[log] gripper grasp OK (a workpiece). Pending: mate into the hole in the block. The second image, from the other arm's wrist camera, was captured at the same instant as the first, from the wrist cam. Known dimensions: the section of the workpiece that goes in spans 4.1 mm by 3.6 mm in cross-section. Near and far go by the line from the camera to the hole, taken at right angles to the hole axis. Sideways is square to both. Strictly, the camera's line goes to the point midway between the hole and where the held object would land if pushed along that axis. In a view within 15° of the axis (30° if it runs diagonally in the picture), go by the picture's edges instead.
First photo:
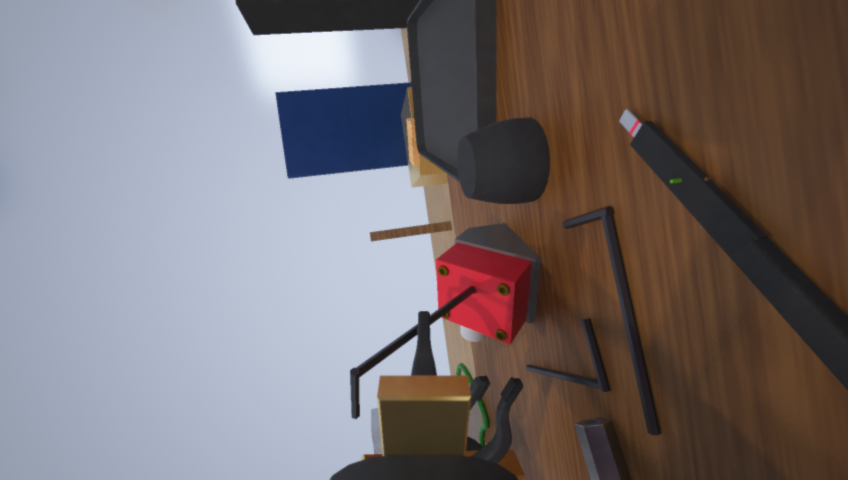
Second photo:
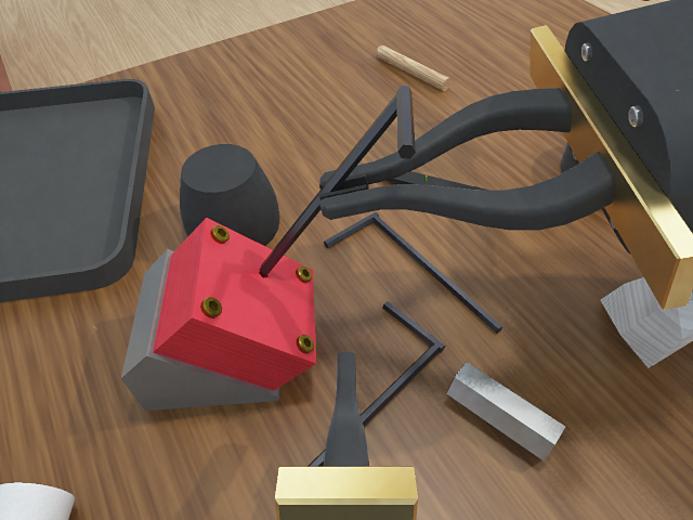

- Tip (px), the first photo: (473, 288)
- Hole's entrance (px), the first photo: (473, 290)
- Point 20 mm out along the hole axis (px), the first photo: (455, 309)
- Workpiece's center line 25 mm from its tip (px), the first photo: (444, 309)
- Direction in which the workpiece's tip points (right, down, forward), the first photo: [0.68, -0.34, 0.65]
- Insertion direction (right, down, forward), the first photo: [0.57, -0.40, 0.72]
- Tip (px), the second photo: (264, 269)
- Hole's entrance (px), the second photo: (263, 273)
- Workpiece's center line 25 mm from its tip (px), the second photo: (299, 226)
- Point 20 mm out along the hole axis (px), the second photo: (298, 243)
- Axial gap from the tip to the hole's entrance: 0.4 mm
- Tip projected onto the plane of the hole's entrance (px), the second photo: (263, 270)
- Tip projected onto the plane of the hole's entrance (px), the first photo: (473, 288)
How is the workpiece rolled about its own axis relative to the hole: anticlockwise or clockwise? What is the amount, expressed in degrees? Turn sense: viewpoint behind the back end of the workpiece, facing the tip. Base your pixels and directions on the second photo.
Hard to tell from this view: somewhere between 15° clockwise and 19° anticlockwise. I'd look again from closer, or from another side.
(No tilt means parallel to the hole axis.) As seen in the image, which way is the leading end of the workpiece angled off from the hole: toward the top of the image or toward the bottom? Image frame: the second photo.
bottom
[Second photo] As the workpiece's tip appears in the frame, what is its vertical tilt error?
Tip tilted down
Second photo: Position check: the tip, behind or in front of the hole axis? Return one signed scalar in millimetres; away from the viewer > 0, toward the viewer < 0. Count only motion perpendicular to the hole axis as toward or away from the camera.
1.1
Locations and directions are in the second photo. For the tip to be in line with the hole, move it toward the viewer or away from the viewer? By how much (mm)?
1.1 mm toward
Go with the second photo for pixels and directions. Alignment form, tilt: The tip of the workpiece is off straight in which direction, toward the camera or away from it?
The tip is off straight by 3° away from the camera.
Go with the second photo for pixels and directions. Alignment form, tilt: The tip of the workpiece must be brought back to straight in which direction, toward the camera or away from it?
The tip must be brought back 3° toward the camera.
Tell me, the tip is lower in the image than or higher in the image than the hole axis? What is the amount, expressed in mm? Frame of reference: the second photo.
0.7 mm higher
